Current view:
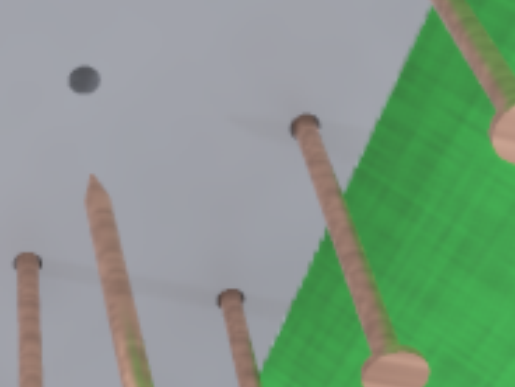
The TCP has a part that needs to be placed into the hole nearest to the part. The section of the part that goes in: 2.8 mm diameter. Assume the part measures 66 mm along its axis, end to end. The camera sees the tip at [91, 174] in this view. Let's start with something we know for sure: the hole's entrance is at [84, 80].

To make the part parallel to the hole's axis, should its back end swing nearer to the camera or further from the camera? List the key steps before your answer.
Tip at [91, 174]
20 mm back along its center line: [121, 312]
If it were straight, that would be at [104, 296]
The difference has a component of 18.8 px further from the camera
At about 8.23 px/mm, that's 18.8 / 8.23 = 2.3 mm
Its back end leans asin(2.3 / 20) = 7° that way, so its tip points nearer to the camera
Answer: Nearer

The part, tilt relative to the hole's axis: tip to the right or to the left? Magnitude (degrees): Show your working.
Tip at [91, 174]
20 mm back along its center line: [121, 312]
If it were straight, that would be at [104, 296]
The difference has a component of 15.4 px to the right
At about 10.75 px/mm, that's 15.4 / 10.75 = 1.4 mm
Its back end leans asin(1.4 / 20) = 4° that way, so its tip points to the left
Answer: 4° left

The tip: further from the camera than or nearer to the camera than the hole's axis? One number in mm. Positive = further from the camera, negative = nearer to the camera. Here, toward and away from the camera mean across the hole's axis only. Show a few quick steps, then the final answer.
Tip at [91, 174], hole at [84, 80]
Gap along the axis ≈ 17.8 mm
Pushed straight in, it lands at [82, 88]
Its miss has a component of 8.1 px further from the camera
Scale that way ≈ 7.47 px/mm
Offset = 8.1 / 7.47 = 1.1 mm
Answer: 1.1

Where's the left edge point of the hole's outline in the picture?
[68, 82]

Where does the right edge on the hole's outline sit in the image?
[100, 78]

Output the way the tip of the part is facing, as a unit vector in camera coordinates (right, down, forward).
[-0.15, -0.66, 0.73]
